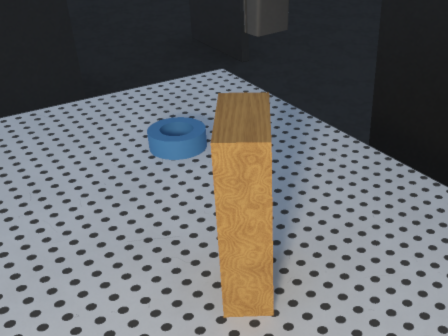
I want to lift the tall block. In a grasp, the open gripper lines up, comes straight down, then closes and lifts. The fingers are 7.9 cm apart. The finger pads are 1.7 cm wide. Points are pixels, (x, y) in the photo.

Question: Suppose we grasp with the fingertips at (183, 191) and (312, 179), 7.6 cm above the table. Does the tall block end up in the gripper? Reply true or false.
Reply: true
